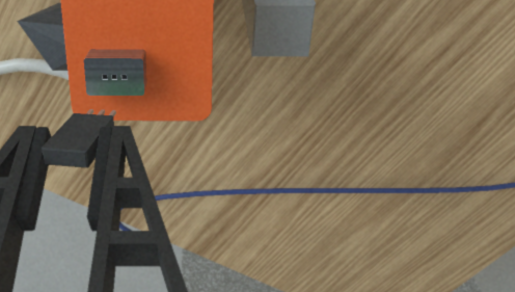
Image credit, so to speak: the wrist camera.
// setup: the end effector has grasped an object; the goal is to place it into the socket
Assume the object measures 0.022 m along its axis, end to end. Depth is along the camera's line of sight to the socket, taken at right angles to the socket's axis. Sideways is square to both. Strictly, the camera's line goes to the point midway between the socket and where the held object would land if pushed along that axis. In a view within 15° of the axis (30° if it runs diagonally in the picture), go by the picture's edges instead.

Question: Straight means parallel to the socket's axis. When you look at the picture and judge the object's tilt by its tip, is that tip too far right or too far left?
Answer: The tip is too far right.

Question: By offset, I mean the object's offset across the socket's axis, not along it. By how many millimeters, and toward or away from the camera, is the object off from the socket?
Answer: 2.1 mm toward the camera.

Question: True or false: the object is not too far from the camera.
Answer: True
